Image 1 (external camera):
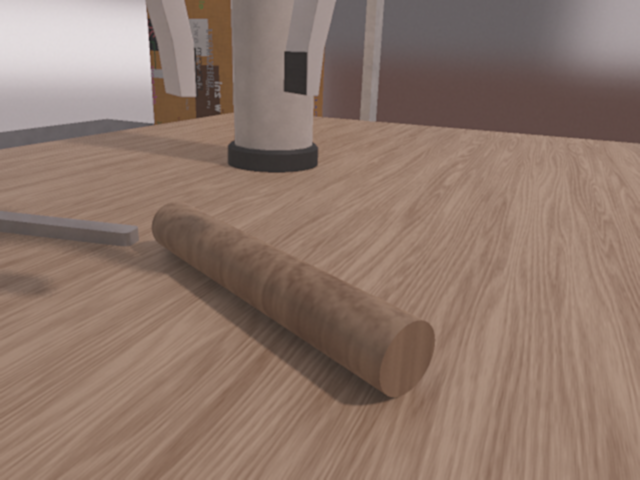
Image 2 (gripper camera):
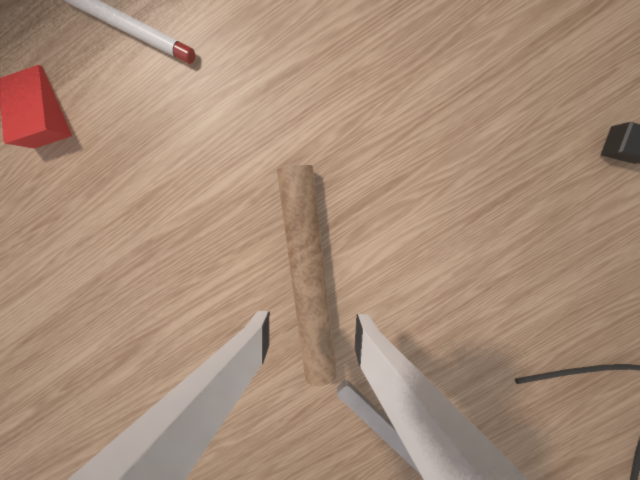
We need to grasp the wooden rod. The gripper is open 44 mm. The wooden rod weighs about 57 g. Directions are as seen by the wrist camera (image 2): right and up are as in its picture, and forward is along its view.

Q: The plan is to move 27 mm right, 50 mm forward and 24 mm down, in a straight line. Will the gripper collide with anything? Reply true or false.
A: false
